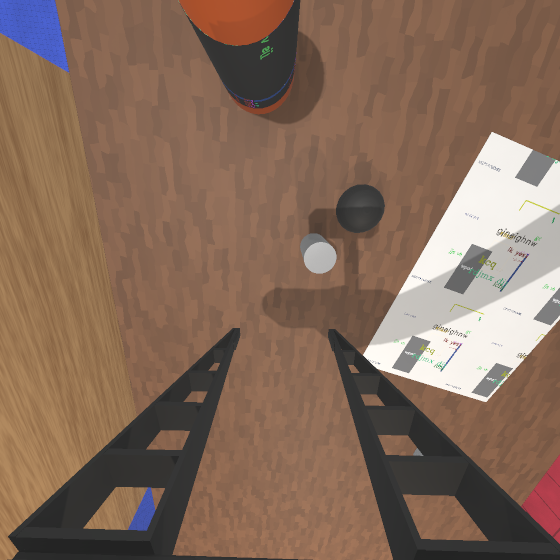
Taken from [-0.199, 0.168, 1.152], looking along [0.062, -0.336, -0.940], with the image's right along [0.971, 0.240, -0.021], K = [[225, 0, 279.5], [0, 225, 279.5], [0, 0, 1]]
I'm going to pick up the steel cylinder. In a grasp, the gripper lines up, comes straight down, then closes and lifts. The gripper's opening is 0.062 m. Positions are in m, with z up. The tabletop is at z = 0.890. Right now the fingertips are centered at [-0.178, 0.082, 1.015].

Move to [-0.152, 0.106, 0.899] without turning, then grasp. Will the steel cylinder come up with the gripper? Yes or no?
No
